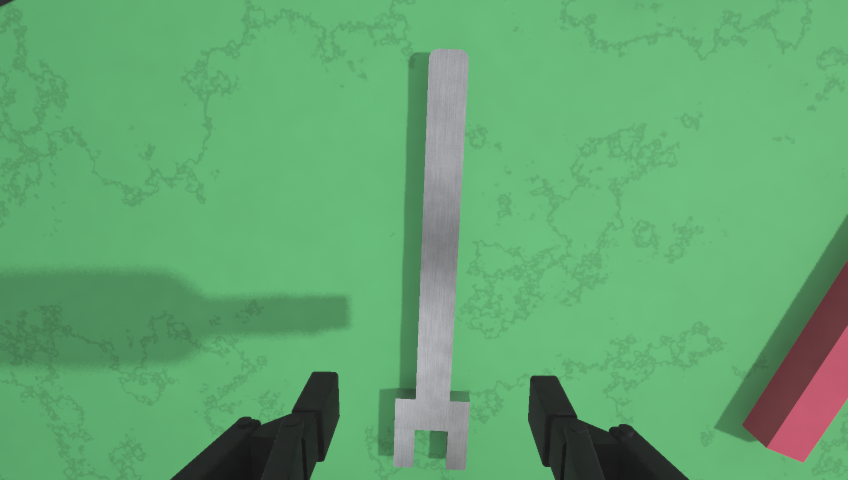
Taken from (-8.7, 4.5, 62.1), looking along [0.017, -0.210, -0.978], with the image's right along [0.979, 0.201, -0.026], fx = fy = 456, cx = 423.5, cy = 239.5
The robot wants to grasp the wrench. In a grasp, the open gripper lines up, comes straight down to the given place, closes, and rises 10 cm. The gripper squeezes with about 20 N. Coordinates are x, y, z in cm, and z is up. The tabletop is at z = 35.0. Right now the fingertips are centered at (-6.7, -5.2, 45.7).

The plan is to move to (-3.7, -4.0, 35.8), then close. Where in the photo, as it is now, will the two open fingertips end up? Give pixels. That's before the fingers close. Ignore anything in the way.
(426, 300) and (550, 301)

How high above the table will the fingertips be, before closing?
0.8 cm

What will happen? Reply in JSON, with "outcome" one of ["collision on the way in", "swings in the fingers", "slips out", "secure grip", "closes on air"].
{"outcome": "collision on the way in"}

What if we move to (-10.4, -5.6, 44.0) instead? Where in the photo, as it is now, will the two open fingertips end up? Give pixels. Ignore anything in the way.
(261, 366) and (434, 369)

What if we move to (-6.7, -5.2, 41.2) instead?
(358, 345) and (510, 348)
